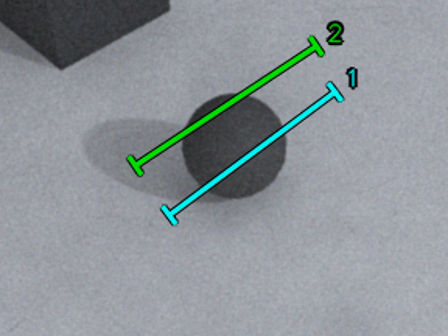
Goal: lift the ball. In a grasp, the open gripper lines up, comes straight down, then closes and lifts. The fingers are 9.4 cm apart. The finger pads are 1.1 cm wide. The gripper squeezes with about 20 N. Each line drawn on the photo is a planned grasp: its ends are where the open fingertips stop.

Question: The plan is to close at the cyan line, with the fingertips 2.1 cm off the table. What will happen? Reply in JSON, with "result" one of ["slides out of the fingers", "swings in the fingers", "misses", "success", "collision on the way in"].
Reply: {"result": "success"}
